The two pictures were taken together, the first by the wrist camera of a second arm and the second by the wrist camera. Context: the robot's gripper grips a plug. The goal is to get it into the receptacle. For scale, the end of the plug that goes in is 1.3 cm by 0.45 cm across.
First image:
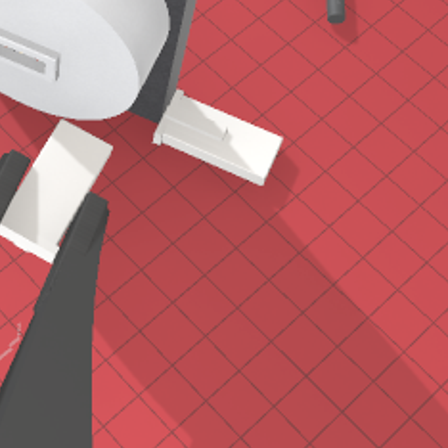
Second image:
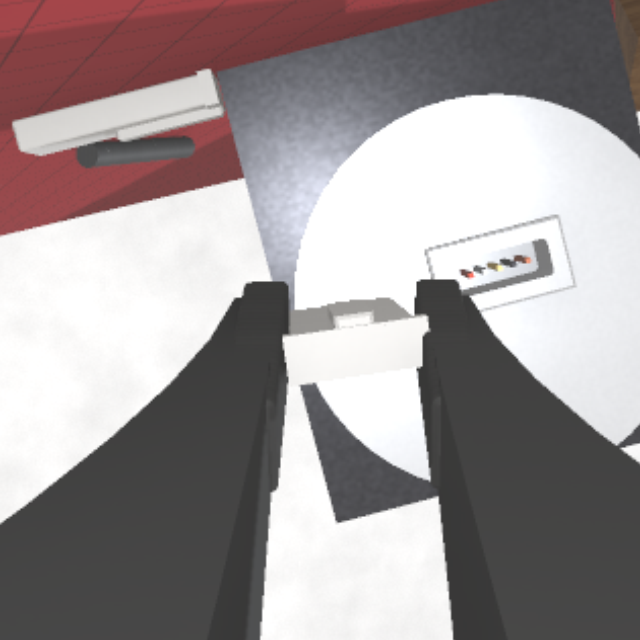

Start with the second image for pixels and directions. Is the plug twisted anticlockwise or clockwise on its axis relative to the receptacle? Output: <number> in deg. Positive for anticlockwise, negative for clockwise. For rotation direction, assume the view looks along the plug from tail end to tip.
-6
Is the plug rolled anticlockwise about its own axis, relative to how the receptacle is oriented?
No
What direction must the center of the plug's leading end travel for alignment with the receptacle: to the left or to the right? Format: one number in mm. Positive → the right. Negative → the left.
21.6
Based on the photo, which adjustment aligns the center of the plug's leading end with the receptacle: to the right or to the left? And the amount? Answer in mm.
Right, 21.6 mm
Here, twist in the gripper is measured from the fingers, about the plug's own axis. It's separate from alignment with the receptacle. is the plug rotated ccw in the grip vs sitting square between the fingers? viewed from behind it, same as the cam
yes
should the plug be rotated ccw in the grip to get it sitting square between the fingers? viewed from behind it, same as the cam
no
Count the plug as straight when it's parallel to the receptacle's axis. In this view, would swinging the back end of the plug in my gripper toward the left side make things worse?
No
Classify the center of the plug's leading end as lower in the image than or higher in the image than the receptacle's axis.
Lower
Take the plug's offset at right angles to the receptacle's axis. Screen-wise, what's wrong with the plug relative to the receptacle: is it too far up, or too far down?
It's too far down on the screen.
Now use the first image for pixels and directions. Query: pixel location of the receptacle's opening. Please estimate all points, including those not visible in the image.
[18, 57]
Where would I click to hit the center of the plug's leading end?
[85, 136]
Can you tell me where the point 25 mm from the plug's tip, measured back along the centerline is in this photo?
[32, 226]
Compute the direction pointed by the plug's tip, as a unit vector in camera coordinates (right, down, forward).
[0.48, -0.72, 0.51]
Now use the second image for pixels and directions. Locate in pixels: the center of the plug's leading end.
[341, 321]
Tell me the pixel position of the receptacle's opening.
[501, 268]
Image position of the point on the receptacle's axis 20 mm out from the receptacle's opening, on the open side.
[527, 276]
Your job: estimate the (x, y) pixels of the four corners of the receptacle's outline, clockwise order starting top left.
[447, 262], [546, 237], [555, 274], [457, 299]
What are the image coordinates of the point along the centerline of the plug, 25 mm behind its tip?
[355, 346]
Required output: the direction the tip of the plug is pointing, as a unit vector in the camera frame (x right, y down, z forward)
[-0.09, -0.08, 0.99]
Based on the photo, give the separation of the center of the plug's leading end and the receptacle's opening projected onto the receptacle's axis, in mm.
12.0 mm
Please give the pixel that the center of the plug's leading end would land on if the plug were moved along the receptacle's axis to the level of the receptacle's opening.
[339, 313]
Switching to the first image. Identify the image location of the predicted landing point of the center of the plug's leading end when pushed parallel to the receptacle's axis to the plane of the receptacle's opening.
[108, 94]
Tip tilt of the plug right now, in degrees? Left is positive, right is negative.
-2°
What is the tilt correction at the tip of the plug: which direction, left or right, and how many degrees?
Left, 2°
